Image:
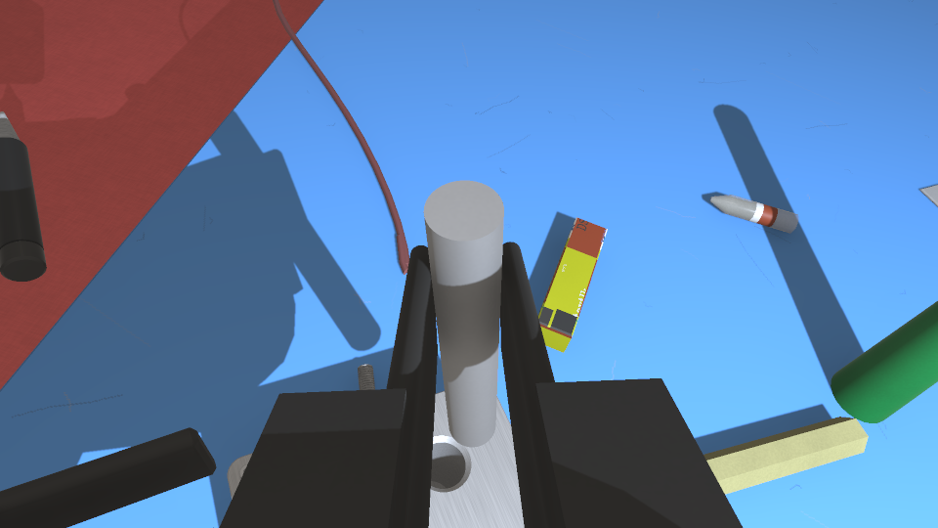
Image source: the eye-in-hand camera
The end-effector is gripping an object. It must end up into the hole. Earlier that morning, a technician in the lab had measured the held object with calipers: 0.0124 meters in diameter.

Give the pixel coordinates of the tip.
(472, 424)

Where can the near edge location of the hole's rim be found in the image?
(435, 485)

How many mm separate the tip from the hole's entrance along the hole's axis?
28.7 mm

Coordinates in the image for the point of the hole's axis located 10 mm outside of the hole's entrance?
(447, 450)

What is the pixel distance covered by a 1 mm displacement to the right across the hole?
3.4

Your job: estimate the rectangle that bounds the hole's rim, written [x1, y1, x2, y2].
[419, 440, 466, 487]

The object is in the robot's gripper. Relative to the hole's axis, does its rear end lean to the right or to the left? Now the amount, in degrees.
9 degrees left

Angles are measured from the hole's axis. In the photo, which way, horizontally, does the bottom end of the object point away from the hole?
Right

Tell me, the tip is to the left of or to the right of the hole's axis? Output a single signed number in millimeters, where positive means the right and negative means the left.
4.2

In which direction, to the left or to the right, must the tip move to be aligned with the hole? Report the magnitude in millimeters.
4.2 mm left

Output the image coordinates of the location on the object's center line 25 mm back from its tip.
(470, 382)

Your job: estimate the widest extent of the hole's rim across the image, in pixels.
48

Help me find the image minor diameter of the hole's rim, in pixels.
46

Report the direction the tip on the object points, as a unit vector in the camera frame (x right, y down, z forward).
[0.02, 0.59, 0.81]

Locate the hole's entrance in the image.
(442, 463)

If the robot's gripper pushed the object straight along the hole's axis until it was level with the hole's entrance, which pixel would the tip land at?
(457, 464)

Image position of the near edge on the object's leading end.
(465, 446)

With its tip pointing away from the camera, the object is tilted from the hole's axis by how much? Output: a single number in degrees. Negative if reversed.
5

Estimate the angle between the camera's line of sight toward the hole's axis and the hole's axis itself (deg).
21
